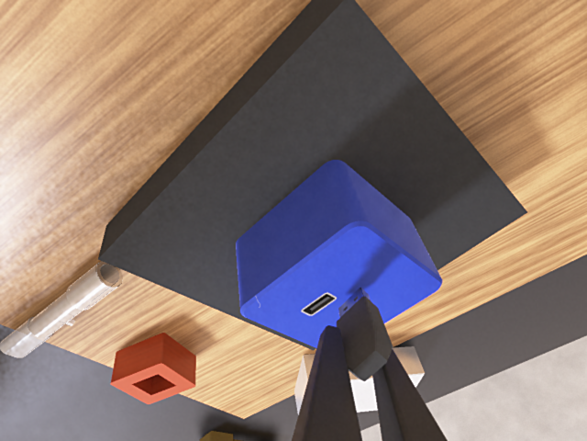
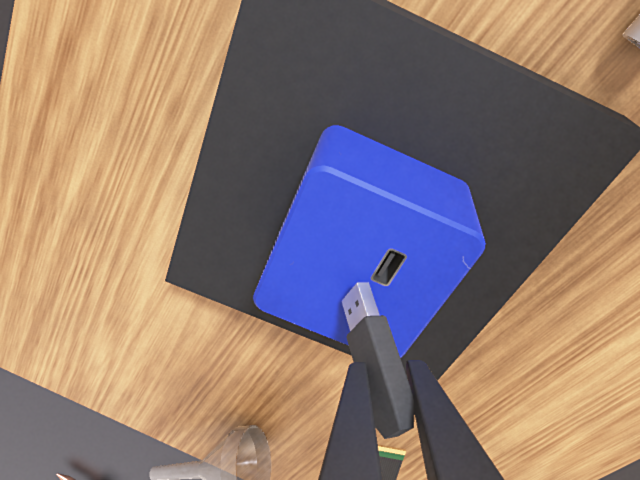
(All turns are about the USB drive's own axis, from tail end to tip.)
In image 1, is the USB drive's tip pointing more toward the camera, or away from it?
away

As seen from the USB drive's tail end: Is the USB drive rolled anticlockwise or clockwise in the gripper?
clockwise

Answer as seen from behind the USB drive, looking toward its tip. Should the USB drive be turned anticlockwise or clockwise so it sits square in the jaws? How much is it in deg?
23° anticlockwise

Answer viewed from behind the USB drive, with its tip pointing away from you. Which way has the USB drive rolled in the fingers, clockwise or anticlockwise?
clockwise

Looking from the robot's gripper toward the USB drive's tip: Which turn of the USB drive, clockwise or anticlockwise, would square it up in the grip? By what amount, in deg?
23° anticlockwise
